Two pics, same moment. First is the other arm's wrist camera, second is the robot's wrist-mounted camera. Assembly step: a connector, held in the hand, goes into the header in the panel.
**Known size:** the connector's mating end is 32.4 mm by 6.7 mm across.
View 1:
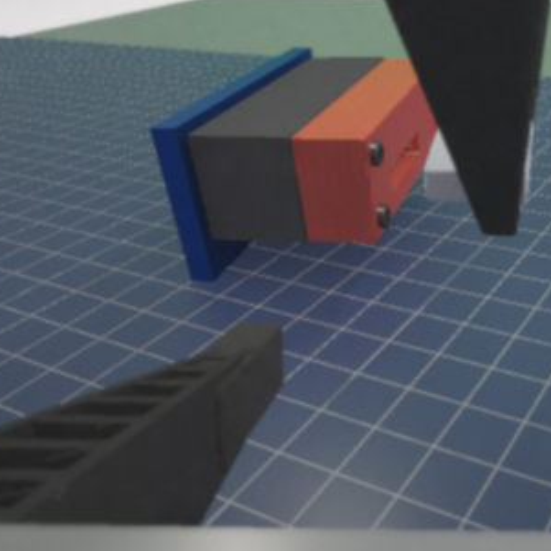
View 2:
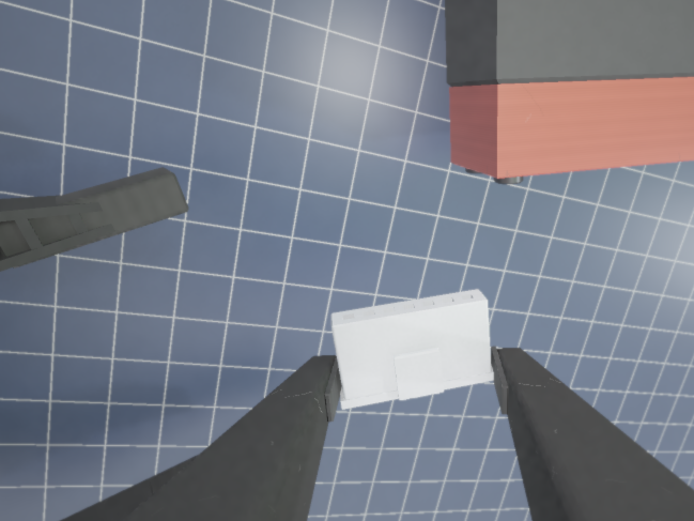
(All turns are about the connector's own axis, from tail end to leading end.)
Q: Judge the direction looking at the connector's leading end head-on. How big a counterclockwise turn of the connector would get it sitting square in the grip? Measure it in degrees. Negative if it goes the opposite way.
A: -10
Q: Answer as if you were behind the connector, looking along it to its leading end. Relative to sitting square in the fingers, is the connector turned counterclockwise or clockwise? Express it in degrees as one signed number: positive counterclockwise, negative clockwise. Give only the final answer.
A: -10
